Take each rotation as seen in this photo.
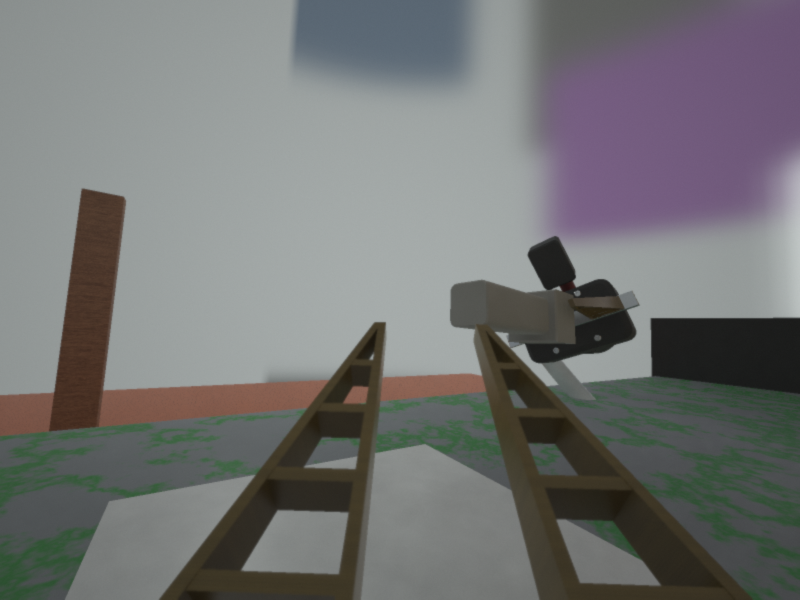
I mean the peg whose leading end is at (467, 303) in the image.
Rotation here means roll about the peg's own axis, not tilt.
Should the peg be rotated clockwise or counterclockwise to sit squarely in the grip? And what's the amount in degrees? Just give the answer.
Counterclockwise, 19°
